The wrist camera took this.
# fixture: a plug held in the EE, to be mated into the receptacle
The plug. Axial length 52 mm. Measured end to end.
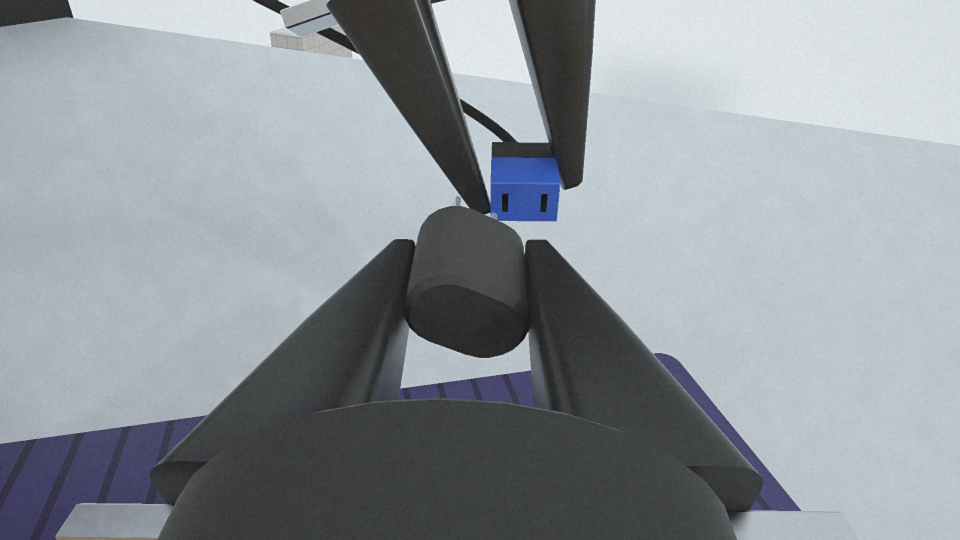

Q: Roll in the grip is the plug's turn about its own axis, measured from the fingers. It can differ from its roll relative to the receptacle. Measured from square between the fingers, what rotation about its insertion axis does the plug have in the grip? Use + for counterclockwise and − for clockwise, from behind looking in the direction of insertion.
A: -27.2°
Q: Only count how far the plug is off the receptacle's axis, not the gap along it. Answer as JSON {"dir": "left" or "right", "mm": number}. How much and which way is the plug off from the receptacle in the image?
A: {"dir": "left", "mm": 16.7}
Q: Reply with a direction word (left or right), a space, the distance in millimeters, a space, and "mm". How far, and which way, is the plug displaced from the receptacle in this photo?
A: left 16.7 mm
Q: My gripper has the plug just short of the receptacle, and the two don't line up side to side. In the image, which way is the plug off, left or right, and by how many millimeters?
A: Left, 16.7 mm
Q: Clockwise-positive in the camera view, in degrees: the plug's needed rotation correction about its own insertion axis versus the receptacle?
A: -27.2°
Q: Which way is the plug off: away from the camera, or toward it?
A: toward
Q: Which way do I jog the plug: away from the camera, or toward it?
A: away
